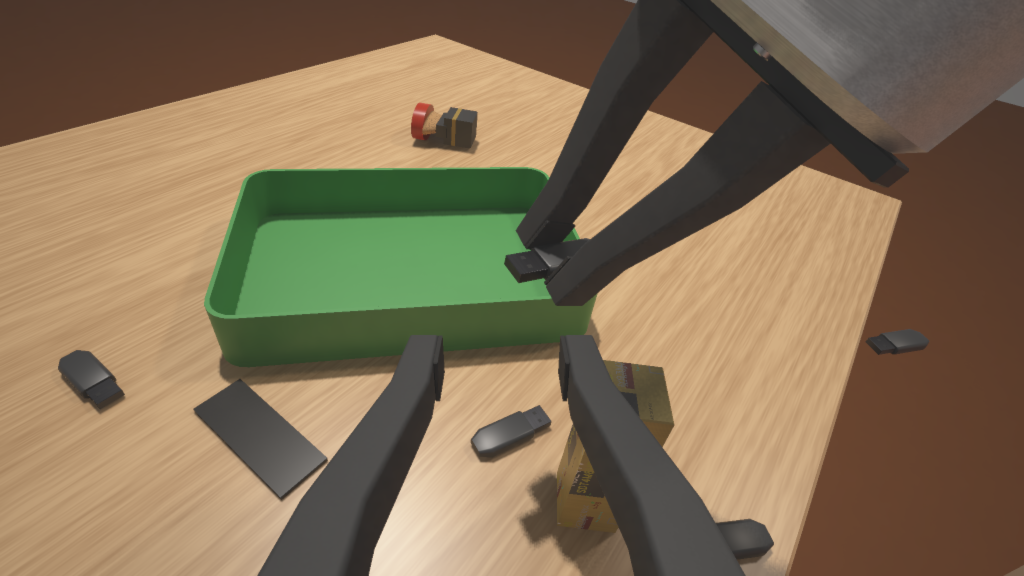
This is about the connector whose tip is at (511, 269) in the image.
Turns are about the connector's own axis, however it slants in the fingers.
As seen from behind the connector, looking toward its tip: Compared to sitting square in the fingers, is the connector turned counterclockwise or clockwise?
clockwise
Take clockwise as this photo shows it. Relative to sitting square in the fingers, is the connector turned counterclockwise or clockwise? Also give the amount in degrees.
13° counterclockwise
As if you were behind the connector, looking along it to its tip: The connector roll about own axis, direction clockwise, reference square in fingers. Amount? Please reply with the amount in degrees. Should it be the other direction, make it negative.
13
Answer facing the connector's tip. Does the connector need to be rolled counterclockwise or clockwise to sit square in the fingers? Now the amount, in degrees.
13° clockwise
